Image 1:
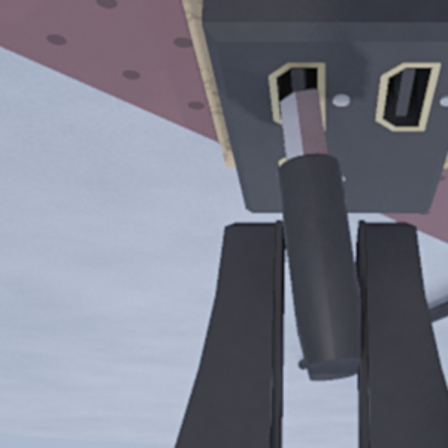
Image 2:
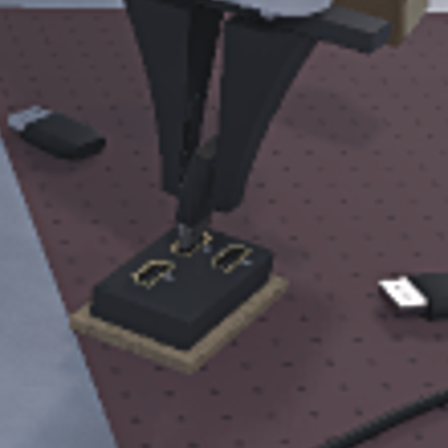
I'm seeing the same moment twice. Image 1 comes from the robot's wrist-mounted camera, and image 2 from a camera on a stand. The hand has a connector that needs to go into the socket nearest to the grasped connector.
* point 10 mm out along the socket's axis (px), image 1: (297, 174)
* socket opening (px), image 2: (190, 243)
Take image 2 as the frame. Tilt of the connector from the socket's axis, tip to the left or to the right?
left
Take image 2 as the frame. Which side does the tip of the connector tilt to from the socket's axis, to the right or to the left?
left
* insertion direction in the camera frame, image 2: [-0.09, 0.89, 0.45]
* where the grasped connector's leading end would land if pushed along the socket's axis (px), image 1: (300, 101)
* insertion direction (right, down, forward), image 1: [0.00, -0.95, 0.30]
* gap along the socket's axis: 2 mm
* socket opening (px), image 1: (298, 99)
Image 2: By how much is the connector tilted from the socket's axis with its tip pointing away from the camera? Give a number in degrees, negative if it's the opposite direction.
5.4
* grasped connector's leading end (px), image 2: (190, 238)
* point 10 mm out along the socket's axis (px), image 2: (194, 212)
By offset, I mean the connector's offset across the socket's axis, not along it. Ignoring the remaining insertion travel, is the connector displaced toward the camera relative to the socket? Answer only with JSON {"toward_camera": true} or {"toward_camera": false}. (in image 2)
{"toward_camera": true}
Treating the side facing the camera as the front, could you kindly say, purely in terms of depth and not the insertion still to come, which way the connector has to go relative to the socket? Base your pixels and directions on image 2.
Toward the back
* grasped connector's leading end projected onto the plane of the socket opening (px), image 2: (189, 244)
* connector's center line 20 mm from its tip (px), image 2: (205, 180)
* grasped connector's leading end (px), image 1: (300, 117)
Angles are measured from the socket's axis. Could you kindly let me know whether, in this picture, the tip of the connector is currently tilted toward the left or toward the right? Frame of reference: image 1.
The tip is tilted toward the left.
